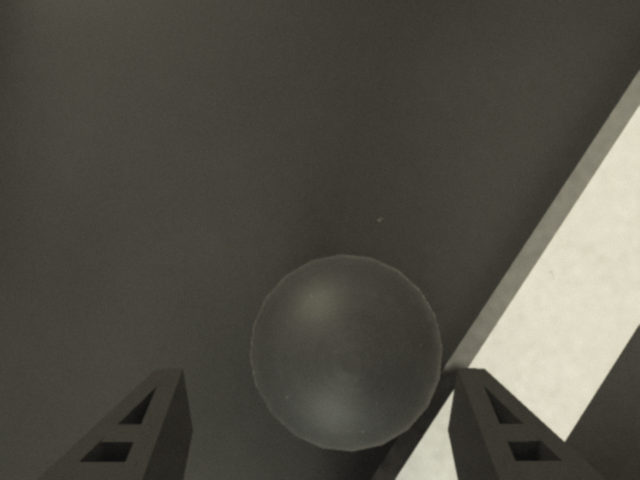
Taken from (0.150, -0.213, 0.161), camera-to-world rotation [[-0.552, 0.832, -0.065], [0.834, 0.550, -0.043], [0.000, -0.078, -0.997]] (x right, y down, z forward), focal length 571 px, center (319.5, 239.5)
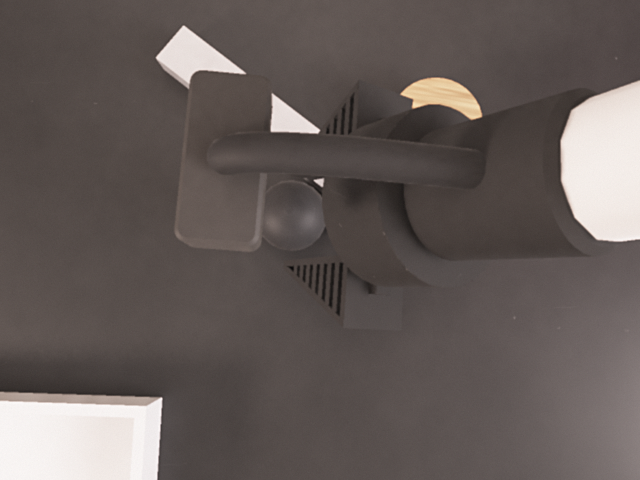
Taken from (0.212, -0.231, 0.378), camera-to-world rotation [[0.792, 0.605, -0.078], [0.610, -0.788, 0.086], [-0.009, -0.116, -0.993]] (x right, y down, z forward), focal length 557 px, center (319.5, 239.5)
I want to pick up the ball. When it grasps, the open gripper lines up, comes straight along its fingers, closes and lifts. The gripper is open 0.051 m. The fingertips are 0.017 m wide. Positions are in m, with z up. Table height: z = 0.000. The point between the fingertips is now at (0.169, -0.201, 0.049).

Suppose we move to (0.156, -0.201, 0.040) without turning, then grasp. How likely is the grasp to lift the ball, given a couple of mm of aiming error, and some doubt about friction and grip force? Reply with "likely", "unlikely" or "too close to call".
unlikely

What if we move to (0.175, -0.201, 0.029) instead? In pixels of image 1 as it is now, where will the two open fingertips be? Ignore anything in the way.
(194, 404) and (417, 403)
